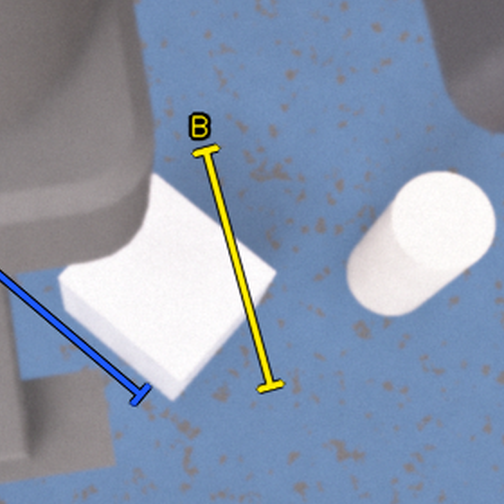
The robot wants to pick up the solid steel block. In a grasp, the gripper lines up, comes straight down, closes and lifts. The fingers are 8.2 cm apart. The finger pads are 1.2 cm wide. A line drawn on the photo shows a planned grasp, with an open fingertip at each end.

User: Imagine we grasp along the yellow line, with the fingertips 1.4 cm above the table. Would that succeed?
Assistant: No.
